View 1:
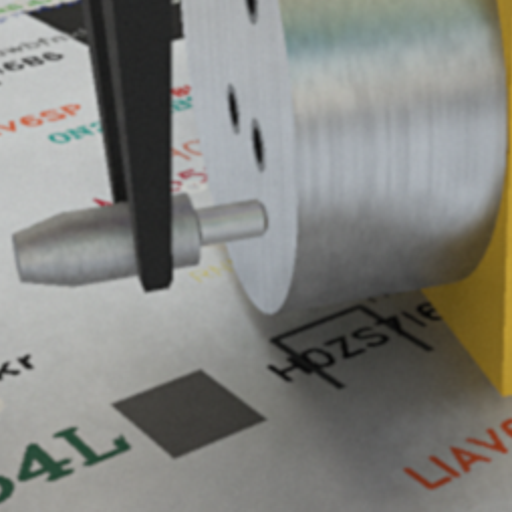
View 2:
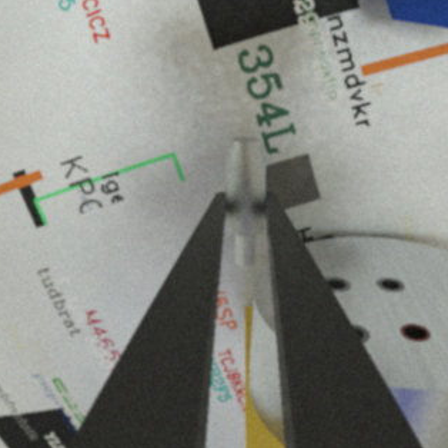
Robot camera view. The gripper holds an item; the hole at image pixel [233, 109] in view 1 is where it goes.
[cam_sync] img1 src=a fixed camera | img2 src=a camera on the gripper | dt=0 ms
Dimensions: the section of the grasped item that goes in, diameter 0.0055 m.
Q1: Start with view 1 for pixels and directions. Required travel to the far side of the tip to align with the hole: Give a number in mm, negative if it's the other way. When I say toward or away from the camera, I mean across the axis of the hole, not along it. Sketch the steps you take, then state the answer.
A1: View 1: tip at x=264, y=216, hole at x=233, y=109
View 2: tip at x=245, y=264, hole at x=390, y=284
Let g be the gap along the axis, d the offset away from view 1's camera, and s the offset downward in view 1
s ≈ 17.4 mm
In view 1 it looks -2.3 mm out along the axis: 0.98 g + 0.2 d - 0.01 s = -2.3
In view 2 it looks -40.7 mm across the axis (right is positive): 0.71 d - 0.7 s = -40.7
Solving: g = 6.0 mm, d = -40.2 mm
Answer: 40.2
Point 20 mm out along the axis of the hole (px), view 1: x=117, y=124
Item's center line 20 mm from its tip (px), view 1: x=129, y=239
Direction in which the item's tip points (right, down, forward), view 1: [0.94, -0.17, 0.30]
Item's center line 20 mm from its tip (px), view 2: x=245, y=197
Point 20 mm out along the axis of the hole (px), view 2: x=401, y=222
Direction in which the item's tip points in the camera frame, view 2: [0.00, 0.94, 0.34]
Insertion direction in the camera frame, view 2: [-0.04, 0.94, 0.34]
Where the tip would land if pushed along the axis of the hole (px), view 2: x=244, y=282
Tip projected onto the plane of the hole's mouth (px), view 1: x=303, y=210

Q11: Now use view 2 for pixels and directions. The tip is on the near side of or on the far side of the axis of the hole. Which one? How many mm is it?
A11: 8.8 mm to the near side

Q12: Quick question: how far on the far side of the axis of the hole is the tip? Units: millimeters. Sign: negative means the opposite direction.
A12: -8.8
